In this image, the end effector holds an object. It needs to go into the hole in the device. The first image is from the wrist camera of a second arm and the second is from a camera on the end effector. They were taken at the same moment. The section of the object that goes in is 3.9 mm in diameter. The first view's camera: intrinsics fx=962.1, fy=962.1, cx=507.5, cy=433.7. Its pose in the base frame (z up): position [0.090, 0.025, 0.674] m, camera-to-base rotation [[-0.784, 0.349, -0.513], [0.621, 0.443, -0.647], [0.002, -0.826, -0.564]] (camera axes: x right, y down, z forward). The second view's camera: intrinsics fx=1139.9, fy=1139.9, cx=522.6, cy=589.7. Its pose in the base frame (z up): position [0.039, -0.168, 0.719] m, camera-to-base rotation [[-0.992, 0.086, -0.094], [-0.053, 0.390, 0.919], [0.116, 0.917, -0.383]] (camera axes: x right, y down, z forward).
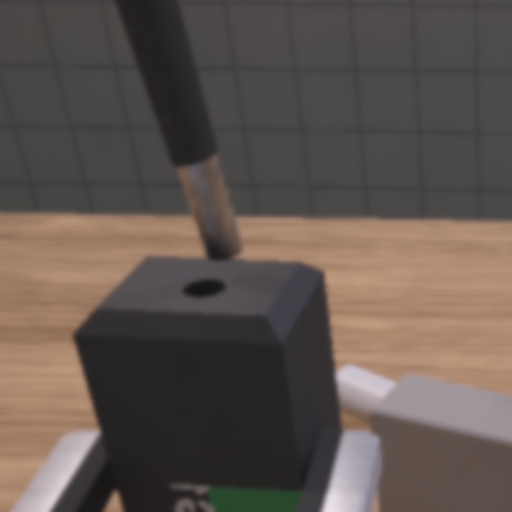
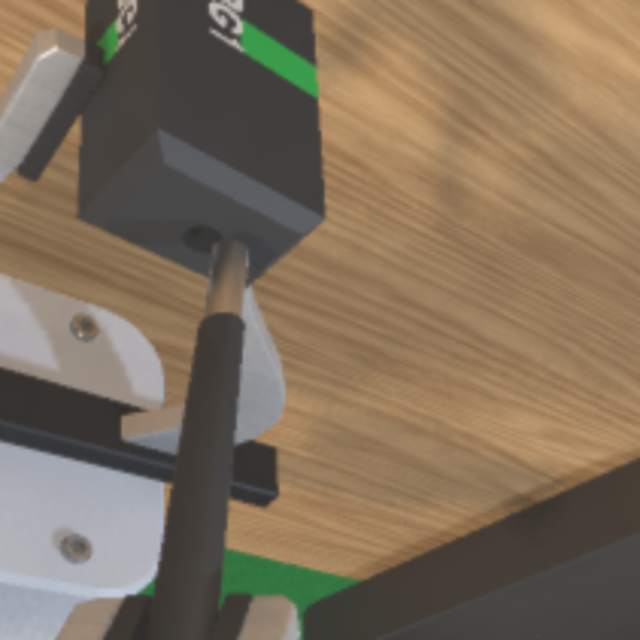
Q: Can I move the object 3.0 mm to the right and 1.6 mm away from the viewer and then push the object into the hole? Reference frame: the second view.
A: Not yet. That move goes the wrong way. Tilt the object's rear end 6.6° to the right, pivoting on its tip. Move the object 3.0 mm to the left and 1.6 mm away from the viewer. Then slide it straight in.
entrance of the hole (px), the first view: (204, 288)
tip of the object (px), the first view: (225, 252)
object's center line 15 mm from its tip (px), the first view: (180, 108)
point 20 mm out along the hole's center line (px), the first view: (165, 87)
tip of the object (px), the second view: (231, 250)
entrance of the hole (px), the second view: (203, 239)
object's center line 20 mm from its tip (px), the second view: (211, 403)
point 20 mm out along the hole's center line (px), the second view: (205, 392)
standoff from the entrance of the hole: 2.7 mm
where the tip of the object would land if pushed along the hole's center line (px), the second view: (231, 231)
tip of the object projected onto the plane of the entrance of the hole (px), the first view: (229, 276)

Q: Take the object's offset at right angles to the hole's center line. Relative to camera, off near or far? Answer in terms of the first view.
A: Far
